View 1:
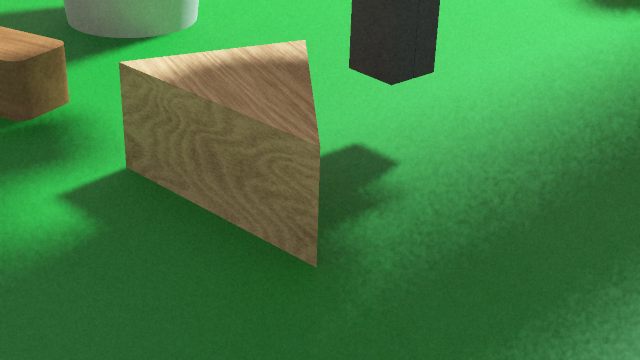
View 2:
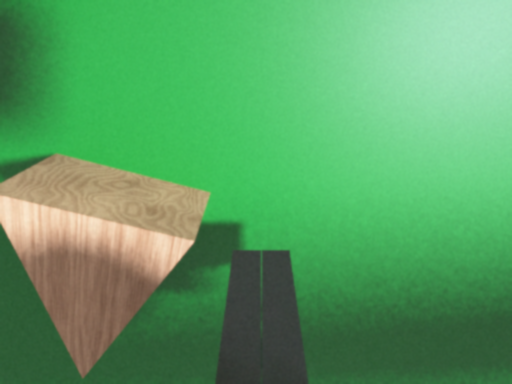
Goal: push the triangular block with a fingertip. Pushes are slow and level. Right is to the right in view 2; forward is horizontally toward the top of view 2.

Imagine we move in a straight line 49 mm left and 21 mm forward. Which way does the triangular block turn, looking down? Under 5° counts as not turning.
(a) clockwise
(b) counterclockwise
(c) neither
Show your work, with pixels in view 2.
The push goes from (261, 271) to (126, 225).
In view 2, it goes mostly left.
The center of mass is at (111, 250). Projected to the push's height, it's at (101, 264).
The push's line passes above the center of mass.
Pushing left, above the center of mass, turns it counterclockwise.
Answer: b

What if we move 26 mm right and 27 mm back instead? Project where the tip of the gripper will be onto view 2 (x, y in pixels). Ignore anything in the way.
(323, 322)

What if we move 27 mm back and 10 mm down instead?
(260, 305)
